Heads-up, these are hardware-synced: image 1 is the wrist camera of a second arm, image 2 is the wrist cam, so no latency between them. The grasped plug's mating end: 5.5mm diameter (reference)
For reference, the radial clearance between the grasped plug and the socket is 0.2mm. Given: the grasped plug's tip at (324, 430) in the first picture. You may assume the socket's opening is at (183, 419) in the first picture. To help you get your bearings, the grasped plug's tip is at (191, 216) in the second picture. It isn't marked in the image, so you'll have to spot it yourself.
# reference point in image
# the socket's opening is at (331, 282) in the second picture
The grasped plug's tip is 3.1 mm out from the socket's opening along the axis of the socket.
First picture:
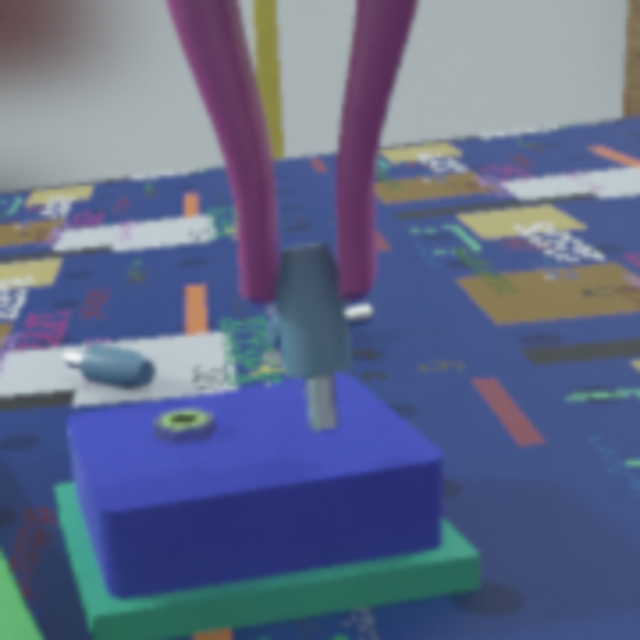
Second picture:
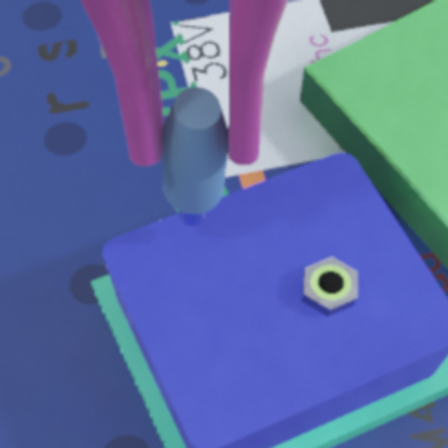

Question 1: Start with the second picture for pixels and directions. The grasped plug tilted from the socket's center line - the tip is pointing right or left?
left

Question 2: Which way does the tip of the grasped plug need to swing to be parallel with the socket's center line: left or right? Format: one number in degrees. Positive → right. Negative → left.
+5

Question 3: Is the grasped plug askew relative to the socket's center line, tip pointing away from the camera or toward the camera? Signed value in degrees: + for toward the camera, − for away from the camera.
-8

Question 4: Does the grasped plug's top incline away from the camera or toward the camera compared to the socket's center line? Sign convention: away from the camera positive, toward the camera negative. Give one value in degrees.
-8

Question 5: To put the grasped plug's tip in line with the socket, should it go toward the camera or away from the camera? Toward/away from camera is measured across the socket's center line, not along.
toward
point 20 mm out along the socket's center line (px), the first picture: (175, 322)
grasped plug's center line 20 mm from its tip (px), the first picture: (312, 320)
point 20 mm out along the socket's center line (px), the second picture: (348, 220)
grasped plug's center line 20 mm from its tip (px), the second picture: (194, 157)
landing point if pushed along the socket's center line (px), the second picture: (192, 225)
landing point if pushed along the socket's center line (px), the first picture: (325, 446)
